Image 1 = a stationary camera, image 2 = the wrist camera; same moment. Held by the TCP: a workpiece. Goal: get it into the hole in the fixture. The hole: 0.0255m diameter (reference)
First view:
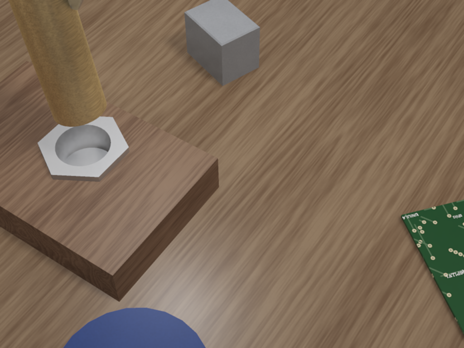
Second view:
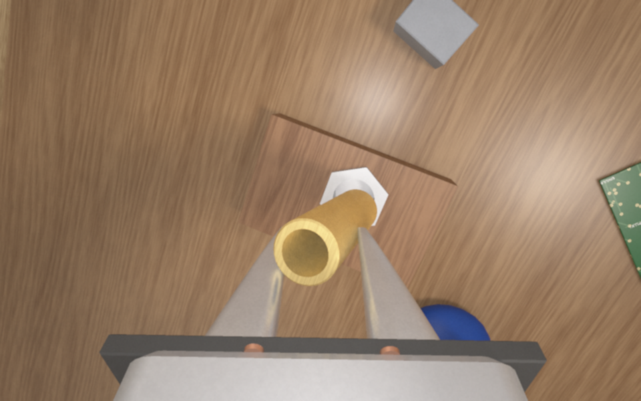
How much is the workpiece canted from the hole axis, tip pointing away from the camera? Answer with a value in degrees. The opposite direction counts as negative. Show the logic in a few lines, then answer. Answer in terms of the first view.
Tip at [79, 109]
50 mm back along its center line: [44, 7]
If it were straight, that would be at [57, 17]
The difference has a component of 14.0 px away from the camera
At about 1.62 px/mm, that's 14.0 / 1.62 = 8.6 mm
Its tail end leans asin(8.6 / 50) = 10° that way, so its tip points towards the camera
Answer: -10
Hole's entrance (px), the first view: [83, 144]
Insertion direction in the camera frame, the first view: [0.01, 0.63, 0.77]
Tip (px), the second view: [355, 210]
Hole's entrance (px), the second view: [353, 199]
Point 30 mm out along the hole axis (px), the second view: [350, 213]
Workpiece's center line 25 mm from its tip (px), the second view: [345, 219]
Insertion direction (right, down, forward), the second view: [0.15, -0.26, 0.95]
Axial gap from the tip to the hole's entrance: 23.6 mm
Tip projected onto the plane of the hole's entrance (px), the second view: [357, 199]
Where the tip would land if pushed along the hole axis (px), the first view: [88, 145]
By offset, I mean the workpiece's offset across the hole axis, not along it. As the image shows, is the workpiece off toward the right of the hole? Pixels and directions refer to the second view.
Yes
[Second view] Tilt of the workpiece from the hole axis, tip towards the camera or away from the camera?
Away
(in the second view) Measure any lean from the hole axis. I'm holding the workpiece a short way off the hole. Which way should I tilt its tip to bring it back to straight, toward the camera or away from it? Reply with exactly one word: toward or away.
toward
